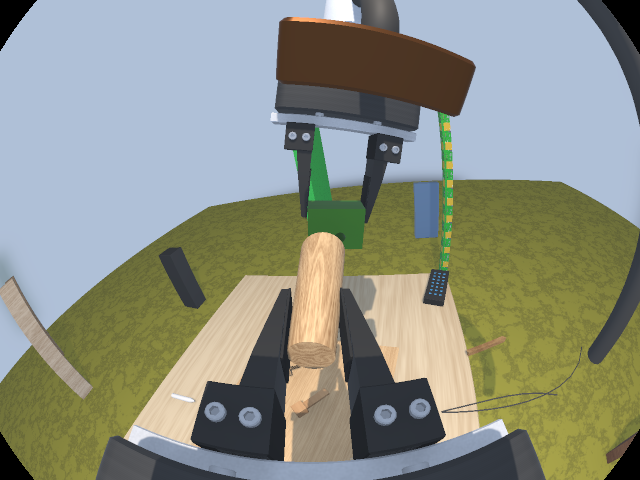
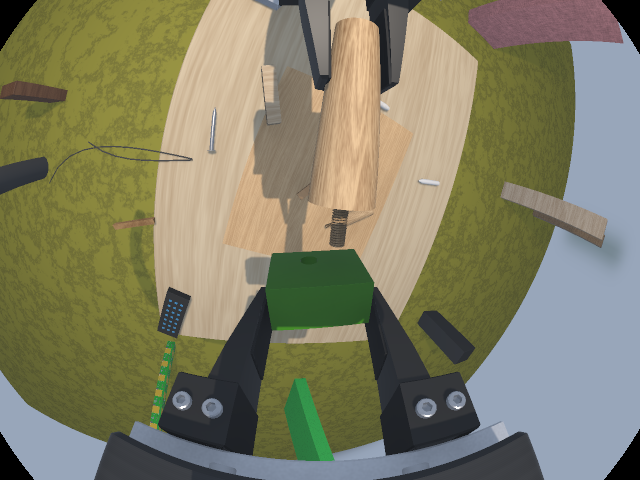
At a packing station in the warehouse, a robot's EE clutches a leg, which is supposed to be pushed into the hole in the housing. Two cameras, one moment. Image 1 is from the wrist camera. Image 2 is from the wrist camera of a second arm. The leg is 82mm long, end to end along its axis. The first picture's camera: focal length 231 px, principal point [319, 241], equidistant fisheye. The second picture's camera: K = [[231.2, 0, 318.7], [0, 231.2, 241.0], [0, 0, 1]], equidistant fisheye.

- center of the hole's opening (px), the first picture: [339, 237]
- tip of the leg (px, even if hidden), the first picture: [324, 238]
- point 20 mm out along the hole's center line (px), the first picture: [343, 253]
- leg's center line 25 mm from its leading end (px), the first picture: [321, 260]
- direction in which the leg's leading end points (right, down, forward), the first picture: [0.07, -0.46, 0.89]
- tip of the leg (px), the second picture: [336, 244]
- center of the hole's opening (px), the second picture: [309, 260]
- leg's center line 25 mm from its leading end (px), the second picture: [344, 177]
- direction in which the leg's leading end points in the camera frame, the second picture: [-0.08, 0.93, 0.36]
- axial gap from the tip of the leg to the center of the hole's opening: 7.1 mm
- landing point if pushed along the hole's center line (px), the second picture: [336, 261]
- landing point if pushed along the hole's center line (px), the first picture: [323, 233]
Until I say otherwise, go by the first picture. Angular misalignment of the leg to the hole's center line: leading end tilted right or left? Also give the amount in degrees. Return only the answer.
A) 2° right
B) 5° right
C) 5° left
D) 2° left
B
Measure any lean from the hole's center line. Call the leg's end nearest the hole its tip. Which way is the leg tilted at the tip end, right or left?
Right
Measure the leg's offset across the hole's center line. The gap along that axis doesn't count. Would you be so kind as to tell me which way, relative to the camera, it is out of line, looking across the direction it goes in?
Toward the camera
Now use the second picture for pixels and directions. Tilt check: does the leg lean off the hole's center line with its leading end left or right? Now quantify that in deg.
5° left
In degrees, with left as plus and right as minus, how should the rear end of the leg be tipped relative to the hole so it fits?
+5°
